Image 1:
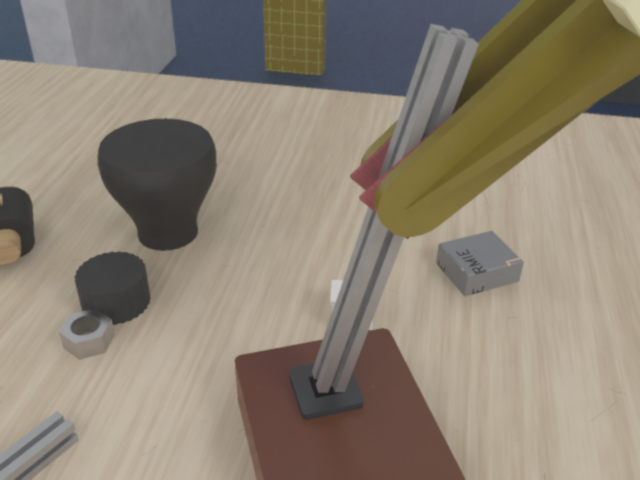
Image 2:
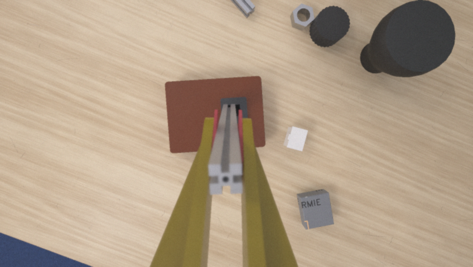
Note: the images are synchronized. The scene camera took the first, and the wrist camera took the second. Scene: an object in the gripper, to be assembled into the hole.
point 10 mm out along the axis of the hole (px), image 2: (234, 109)
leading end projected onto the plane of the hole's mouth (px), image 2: (229, 110)
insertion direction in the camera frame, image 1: [-0.02, 0.81, 0.58]
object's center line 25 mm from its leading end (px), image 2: (229, 115)
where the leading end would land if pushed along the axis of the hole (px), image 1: (327, 393)
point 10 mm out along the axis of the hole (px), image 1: (326, 365)
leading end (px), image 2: (229, 110)
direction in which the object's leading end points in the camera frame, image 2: [-0.02, -0.26, 0.96]
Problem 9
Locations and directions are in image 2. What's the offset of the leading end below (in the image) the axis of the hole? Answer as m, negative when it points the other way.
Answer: 0.000
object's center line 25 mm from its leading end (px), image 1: (346, 330)
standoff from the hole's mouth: 0.006 m
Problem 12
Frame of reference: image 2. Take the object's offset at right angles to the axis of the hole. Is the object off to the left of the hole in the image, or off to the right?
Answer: It's off to the left.
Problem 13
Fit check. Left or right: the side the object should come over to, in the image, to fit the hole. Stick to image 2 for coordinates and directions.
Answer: Right
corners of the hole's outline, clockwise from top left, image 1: (308, 377), (335, 371), (343, 392), (315, 398)
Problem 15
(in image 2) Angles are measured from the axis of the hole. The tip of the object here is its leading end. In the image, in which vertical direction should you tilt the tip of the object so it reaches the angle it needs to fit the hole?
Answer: Down
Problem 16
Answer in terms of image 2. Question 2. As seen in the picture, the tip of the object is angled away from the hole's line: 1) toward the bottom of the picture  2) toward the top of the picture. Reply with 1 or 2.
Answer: 2
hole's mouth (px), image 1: (325, 384)
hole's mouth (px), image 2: (234, 110)
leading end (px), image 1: (328, 381)
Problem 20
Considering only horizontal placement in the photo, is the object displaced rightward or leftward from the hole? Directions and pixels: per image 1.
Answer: It's displaced rightward.
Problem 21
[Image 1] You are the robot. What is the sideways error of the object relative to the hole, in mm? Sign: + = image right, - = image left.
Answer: +1 mm
